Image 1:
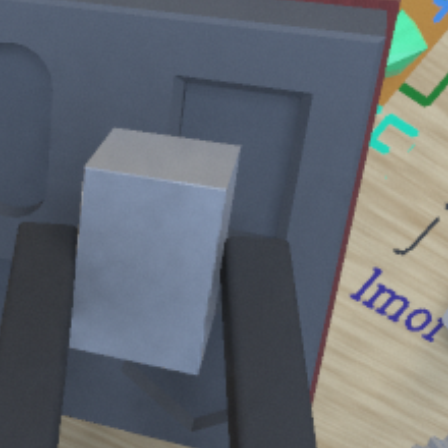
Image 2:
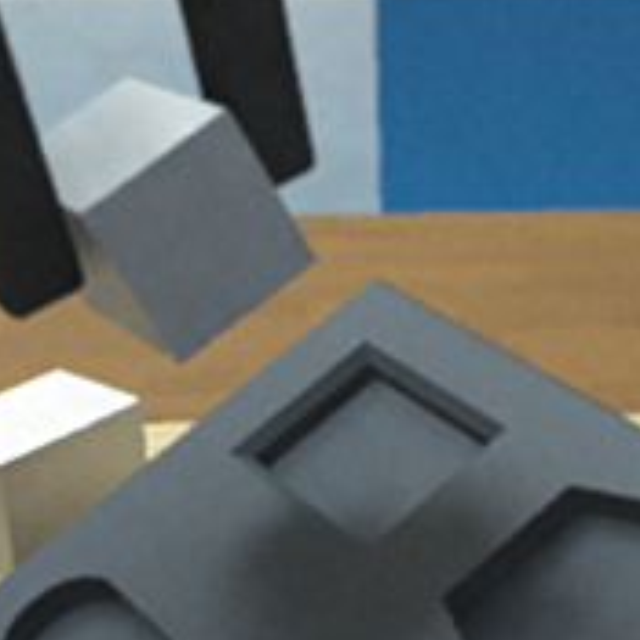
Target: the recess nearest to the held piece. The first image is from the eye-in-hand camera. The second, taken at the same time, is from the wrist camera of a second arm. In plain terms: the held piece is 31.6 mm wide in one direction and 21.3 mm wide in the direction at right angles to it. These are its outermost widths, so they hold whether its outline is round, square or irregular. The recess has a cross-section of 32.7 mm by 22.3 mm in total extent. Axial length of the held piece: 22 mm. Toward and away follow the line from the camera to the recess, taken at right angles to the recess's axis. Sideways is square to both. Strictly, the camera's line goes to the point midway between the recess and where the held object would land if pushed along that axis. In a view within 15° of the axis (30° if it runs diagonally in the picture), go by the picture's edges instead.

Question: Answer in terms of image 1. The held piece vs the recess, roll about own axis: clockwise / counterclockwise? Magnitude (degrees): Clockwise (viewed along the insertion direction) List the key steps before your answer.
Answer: Across its leading end, its midline runs from (105, 212) to (227, 233)
Matched to the recess, that would run from (105, 212) to (227, 233)
So it's rolled about 0°
Answer: 0°
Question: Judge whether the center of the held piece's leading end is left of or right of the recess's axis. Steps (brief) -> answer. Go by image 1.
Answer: Leading end at (165, 222), recess at (229, 169)
Gap along the axis ≈ 33.1 mm
Pushed straight in, it lands at (197, 148)
Its miss has a component of 37.9 px left
Scale that way ≈ 5.08 px/mm
Offset = 37.9 / 5.08 = 7.5 mm
Answer: left
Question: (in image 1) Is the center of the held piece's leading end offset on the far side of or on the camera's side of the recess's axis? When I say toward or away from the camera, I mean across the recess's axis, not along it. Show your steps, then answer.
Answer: Image 1: leading end at (165, 222), recess at (229, 169)
Image 2: leading end at (198, 285), recess at (362, 440)
Let g be the gap along the axis, d the offset away from image 1's camera, and s the offset to the right in image 1
s ≈ -7.5 mm
In image 1 it looks 12.1 mm out along the axis: 0.43 g + 0.9 d + 0.04 s = 12.1
In image 2 it looks 27.7 mm out along the axis: 0.8 g - 0.59 d + 0.03 s = 27.7
Solving: g = 33.3 mm, d = -2.1 mm
Answer: camera's side
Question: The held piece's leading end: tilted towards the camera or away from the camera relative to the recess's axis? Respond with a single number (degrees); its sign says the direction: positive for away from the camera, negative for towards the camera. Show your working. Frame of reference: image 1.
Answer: If it were straight, the held piece would be seen about 30° from end-on
It's seen about 23° from end-on
Its back end leans 30 - 23 = 7° towards the camera, so its leading end points away from the camera
Answer: 7
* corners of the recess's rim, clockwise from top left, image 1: (182, 85), (300, 101), (274, 249), (165, 229)
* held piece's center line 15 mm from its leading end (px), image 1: (150, 255)
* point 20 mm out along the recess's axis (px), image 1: (214, 213)
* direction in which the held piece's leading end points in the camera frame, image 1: [0.34, -0.34, 0.88]
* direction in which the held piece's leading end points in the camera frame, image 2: [0.41, 0.74, 0.54]
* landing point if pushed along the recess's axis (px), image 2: (312, 462)
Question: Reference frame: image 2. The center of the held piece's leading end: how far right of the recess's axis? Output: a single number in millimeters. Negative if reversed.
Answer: -7.5
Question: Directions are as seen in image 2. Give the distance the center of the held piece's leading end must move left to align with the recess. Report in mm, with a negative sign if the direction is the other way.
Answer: -7.5
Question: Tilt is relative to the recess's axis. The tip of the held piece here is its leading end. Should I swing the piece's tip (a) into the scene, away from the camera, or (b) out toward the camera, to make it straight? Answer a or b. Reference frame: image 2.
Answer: a
